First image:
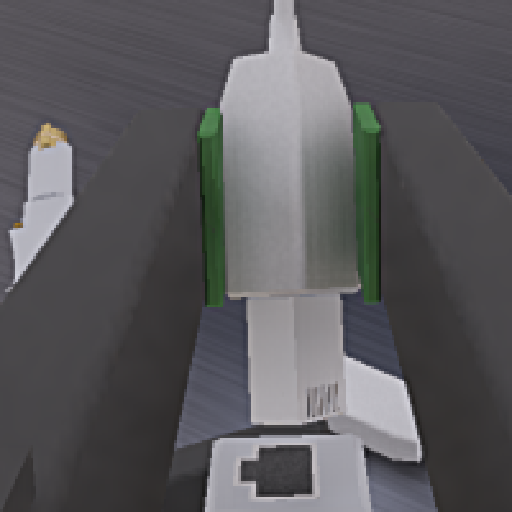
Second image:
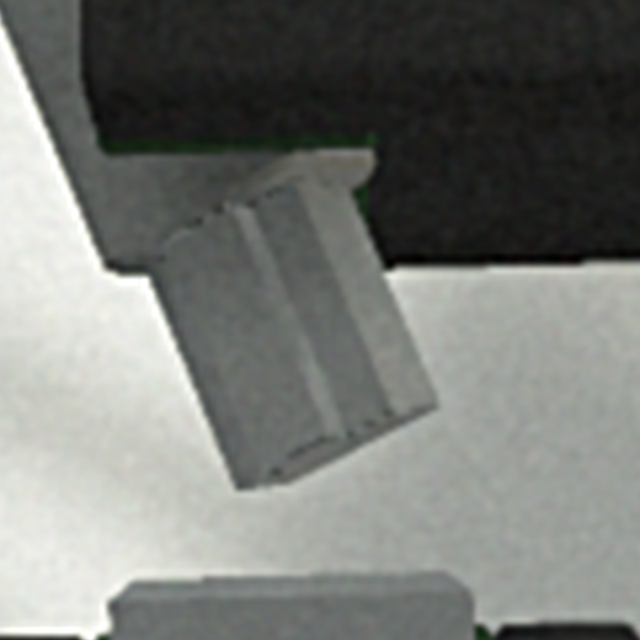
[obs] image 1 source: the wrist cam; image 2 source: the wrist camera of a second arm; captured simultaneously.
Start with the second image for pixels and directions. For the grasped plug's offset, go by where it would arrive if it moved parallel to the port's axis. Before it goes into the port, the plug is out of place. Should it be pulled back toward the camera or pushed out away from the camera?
Pulled back
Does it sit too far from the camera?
Yes.
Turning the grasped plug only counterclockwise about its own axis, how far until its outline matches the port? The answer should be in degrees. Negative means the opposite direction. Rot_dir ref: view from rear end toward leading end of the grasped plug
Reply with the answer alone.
31
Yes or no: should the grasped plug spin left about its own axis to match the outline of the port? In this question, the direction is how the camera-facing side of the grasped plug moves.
no
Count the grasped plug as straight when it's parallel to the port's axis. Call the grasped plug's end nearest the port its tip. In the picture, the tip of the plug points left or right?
right
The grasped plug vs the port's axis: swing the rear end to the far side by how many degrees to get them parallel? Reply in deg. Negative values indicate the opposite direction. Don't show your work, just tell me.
1
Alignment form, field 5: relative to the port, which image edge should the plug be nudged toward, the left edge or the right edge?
Left edge
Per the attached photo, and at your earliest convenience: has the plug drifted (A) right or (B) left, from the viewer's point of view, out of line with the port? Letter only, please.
A
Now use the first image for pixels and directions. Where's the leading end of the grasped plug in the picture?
(300, 418)
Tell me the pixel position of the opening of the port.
(284, 470)
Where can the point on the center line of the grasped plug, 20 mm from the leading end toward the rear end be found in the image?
(293, 254)
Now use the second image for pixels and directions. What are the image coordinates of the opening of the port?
(291, 592)
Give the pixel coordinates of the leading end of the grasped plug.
(339, 450)
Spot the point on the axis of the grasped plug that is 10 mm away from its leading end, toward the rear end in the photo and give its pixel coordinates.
(275, 299)
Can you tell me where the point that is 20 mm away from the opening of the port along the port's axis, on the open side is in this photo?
(283, 258)
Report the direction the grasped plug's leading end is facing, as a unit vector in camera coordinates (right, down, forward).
[0.38, 0.92, -0.09]
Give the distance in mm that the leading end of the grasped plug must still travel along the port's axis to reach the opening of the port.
8.7 mm
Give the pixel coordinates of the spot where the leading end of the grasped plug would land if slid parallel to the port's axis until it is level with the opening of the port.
(343, 595)
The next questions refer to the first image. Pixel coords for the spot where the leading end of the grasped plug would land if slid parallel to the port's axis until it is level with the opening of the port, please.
(301, 482)
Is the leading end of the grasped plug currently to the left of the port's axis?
no
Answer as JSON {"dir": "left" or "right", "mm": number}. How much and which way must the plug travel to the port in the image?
{"dir": "left", "mm": 2.1}
